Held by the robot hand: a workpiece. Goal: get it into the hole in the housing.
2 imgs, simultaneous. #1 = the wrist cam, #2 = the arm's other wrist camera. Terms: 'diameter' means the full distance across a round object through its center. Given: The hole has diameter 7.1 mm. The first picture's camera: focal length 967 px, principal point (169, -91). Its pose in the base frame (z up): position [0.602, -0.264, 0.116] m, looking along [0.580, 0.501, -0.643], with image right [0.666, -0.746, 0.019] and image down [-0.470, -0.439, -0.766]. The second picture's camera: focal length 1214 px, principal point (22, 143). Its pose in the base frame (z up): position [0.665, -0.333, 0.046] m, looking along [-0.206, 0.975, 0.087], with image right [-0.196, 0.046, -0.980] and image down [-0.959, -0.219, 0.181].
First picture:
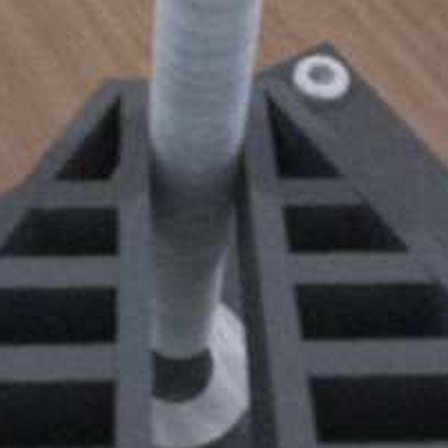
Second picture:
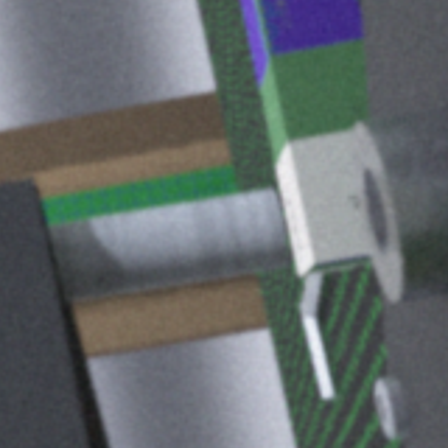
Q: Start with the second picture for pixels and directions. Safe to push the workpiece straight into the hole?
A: Yes. It's lined up and straight, so slide it straight in.
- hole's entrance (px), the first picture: (175, 363)
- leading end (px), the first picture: (178, 322)
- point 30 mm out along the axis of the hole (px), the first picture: (184, 167)
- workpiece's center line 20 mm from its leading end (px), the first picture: (191, 184)
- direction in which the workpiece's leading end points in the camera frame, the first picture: [-0.04, 0.77, 0.64]
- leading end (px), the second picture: (279, 227)
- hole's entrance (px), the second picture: (375, 211)
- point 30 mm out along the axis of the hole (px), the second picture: (5, 276)
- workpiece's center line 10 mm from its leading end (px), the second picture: (154, 247)
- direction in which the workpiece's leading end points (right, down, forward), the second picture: [0.98, -0.17, -0.07]
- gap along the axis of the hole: 8 mm
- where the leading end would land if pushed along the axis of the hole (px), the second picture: (375, 210)
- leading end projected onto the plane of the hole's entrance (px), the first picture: (176, 363)
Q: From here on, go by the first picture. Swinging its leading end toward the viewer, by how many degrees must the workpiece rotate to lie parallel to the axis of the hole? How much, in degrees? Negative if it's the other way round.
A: 0
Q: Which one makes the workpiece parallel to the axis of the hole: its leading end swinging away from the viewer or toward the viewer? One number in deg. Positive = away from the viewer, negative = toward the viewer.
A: 0
